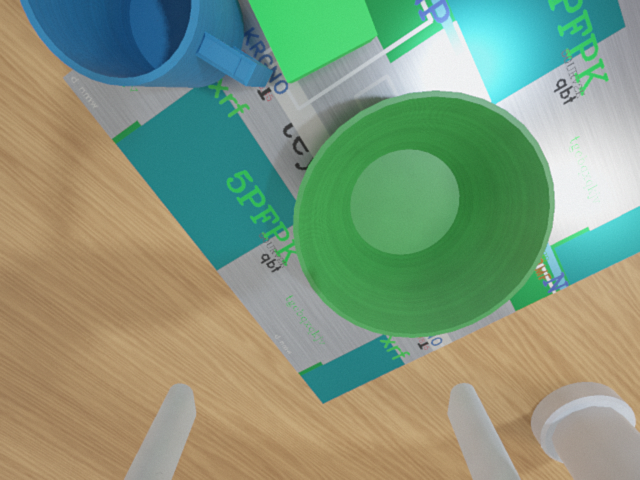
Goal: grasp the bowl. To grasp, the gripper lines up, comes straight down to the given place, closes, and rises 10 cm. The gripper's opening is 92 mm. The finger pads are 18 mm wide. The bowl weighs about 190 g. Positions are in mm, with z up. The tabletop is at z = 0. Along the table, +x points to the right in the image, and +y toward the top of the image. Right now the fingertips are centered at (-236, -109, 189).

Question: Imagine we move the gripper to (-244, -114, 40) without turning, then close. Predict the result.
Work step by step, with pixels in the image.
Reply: Open fingertips: (248, 251) and (373, 251)
Their height above the table: 40 mm
Way in: clear.
The fingers overlap it by 22 mm from their tips.
Width at the pads: 21 mm
Once gripped, the pads press on it about 25° from head-on.
Weight: about 190 g
Center of mass: (410, 213), 76 mm horizontally from the middle of where it's gripped
That's more twist than the pads can resist.
Answer: It swings in the fingers, since they grip too far from its center of mass.

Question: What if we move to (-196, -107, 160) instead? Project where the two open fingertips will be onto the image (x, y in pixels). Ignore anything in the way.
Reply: (306, 346) and (520, 346)

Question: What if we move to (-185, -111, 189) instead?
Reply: (336, 405) and (589, 405)

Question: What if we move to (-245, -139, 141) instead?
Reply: (213, 375) and (394, 375)

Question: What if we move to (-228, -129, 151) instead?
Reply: (241, 373) and (434, 372)

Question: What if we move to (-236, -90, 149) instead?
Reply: (217, 298) and (425, 297)

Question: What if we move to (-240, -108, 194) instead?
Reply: (178, 407) and (441, 407)

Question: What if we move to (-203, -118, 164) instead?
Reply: (292, 374) and (505, 374)
